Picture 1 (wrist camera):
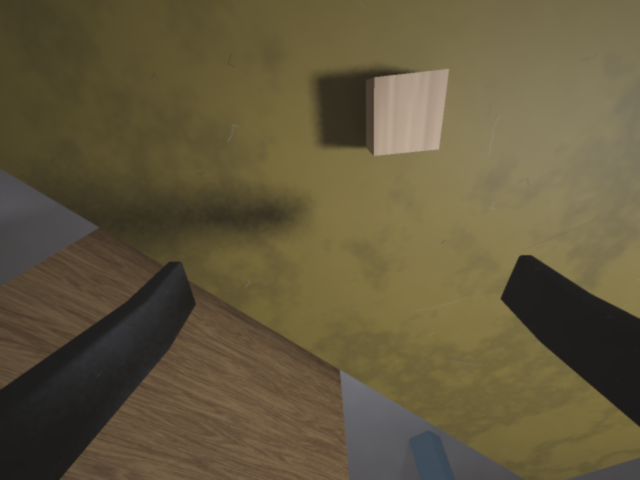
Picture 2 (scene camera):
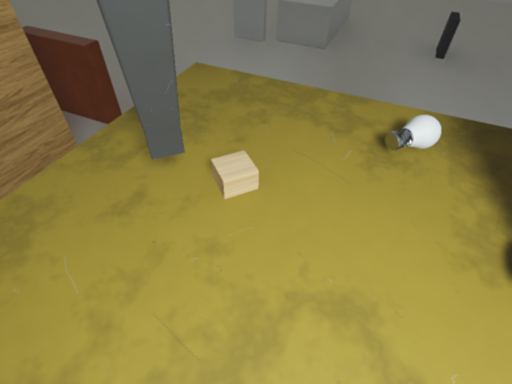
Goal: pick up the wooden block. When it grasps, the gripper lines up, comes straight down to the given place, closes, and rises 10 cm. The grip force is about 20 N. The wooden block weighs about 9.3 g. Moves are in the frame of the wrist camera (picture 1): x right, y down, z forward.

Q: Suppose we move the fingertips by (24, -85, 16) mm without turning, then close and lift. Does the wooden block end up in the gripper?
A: Yes

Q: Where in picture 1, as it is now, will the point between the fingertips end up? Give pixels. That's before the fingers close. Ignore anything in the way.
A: (403, 64)

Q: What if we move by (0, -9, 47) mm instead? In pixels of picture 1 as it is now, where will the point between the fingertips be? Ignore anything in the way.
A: (339, 249)

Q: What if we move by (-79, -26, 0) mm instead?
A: (116, 204)
